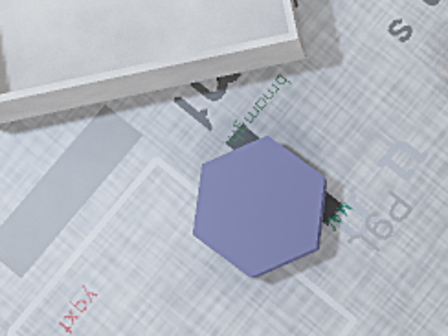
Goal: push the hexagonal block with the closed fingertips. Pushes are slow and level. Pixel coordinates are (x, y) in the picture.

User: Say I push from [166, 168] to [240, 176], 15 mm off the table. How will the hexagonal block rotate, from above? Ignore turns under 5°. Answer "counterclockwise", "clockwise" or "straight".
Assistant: clockwise
